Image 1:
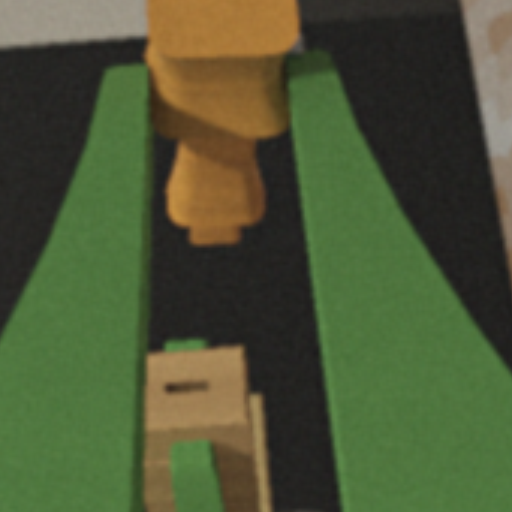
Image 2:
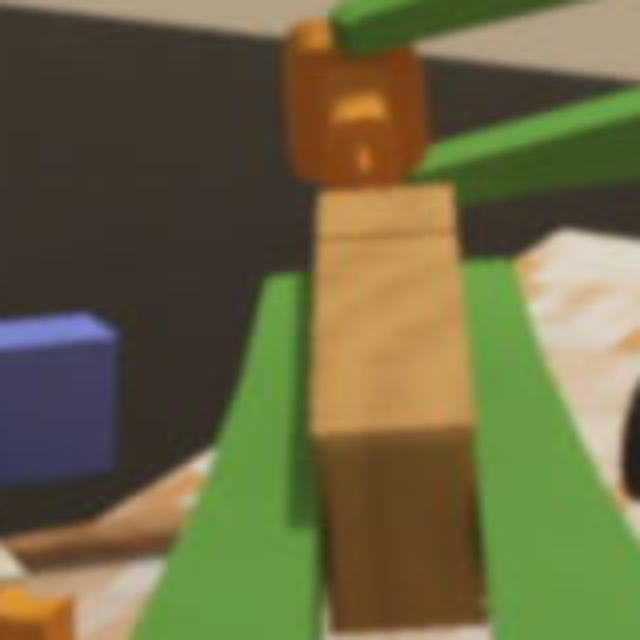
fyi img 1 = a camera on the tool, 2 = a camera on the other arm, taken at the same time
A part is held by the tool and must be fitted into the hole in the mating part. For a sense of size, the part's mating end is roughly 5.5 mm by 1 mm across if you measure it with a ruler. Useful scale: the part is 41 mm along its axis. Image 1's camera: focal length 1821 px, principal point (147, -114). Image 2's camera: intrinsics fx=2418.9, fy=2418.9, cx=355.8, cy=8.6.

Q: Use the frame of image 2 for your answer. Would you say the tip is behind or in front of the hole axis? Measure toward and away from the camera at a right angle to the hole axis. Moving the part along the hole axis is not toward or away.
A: behind

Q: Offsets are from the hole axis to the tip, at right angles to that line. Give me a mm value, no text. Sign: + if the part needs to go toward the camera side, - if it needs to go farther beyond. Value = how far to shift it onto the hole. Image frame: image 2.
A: 5.7

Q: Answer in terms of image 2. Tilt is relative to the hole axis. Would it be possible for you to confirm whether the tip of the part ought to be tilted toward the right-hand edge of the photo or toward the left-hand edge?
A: It ought to be tilted toward the left-hand edge.

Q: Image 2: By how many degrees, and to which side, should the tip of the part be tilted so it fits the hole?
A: 1.9° to the left

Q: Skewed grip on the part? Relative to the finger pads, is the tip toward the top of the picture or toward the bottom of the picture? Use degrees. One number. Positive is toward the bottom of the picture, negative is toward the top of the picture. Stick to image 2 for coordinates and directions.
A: -4.8

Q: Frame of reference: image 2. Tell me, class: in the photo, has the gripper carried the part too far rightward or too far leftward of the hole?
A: It has carried it too far leftward.

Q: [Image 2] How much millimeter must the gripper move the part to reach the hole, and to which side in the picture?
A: 2.0 mm to the right

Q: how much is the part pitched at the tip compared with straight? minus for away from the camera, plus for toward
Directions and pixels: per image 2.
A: +4.9°

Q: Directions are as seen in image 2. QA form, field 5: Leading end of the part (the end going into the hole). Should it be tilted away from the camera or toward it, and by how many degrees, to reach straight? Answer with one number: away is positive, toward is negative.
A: 4.9°

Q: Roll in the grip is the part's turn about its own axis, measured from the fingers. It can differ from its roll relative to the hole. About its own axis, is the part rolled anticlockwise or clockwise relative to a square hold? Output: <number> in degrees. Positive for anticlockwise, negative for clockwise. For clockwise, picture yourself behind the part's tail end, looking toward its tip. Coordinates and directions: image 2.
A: 0.1

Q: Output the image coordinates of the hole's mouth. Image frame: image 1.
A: (187, 386)

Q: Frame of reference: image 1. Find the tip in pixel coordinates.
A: (214, 239)

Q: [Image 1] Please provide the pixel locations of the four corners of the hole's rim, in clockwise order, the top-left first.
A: (163, 383), (210, 379), (211, 390), (164, 394)

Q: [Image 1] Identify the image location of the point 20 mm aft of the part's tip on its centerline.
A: (217, 131)

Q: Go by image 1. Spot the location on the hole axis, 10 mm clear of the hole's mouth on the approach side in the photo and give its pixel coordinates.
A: (180, 347)

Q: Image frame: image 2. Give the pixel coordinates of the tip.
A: (366, 195)

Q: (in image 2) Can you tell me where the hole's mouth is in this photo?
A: (391, 273)

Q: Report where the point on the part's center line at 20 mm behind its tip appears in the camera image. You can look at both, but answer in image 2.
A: (359, 135)

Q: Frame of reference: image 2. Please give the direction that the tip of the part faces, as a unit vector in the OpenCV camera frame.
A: [0.03, 0.23, -0.97]

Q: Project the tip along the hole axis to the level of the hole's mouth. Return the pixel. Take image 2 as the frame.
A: (368, 339)

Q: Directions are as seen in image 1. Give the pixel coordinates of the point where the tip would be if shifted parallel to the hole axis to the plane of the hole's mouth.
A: (230, 366)
